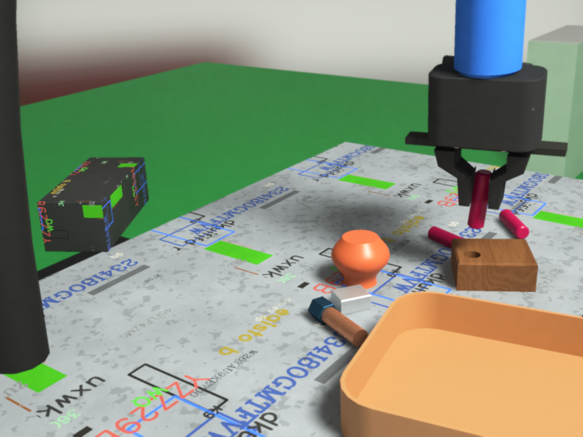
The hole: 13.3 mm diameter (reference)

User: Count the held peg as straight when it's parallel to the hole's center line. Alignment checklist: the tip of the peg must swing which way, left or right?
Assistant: right

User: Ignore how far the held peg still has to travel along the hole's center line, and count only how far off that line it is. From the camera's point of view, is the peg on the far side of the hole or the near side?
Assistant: The far side
